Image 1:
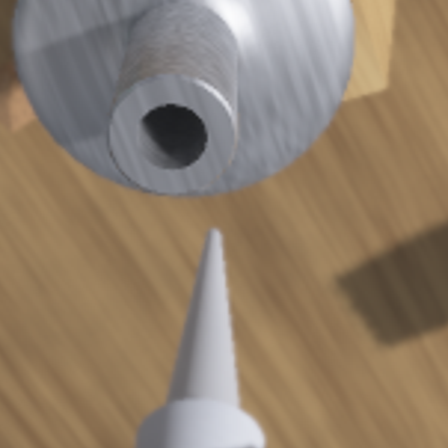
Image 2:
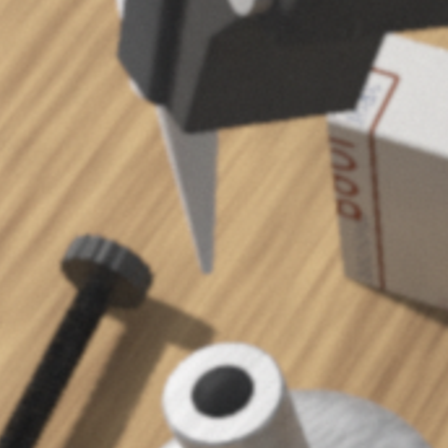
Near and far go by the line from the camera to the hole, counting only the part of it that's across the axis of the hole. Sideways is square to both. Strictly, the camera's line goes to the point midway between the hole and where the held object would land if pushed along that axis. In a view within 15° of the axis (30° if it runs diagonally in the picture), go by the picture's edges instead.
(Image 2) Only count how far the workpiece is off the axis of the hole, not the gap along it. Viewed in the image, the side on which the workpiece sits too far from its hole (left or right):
Right
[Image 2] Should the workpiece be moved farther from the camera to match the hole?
No
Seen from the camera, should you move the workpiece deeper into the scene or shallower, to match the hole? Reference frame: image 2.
Shallower
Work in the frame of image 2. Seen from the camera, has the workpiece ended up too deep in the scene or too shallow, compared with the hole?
Too deep
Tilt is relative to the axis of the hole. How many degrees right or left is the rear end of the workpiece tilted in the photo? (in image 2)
10° right.
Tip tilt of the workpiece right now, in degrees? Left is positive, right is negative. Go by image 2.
+10°
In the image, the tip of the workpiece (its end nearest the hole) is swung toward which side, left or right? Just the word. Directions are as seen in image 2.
left
